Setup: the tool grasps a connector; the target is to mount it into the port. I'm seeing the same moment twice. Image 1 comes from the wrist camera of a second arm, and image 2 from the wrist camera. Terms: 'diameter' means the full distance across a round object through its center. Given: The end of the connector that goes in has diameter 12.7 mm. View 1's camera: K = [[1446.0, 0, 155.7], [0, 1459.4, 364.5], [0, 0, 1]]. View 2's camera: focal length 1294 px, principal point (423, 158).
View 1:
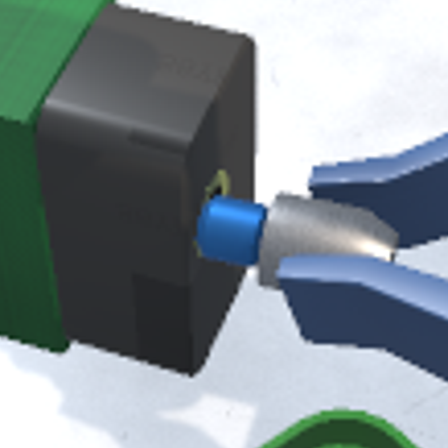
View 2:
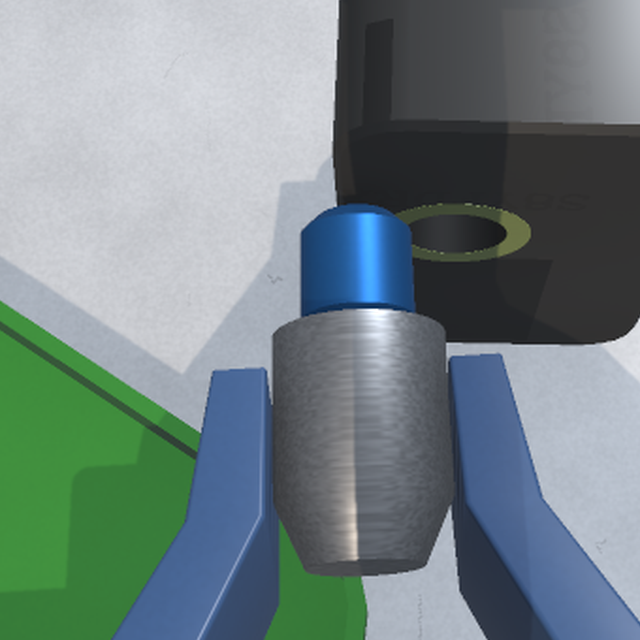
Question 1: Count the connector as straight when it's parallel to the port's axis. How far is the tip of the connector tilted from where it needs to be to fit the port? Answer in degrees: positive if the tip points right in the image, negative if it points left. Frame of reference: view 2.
-4°

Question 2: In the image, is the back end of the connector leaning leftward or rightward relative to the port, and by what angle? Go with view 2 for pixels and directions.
Rightward, 4°

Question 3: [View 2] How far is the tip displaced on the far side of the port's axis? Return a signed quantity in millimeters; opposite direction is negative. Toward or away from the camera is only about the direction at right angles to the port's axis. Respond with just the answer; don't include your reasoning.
-10.5

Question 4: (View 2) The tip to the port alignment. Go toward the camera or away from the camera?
Away
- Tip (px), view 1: (202, 224)
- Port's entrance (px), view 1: (212, 214)
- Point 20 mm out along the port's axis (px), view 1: (302, 238)
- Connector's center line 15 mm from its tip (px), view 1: (274, 240)
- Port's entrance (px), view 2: (454, 234)
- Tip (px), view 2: (355, 219)
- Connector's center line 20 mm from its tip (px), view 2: (360, 390)
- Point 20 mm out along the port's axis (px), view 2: (454, 394)
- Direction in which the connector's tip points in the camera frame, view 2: [-0.05, -0.90, 0.43]
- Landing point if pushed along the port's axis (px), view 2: (355, 198)
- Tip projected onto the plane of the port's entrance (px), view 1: (190, 221)
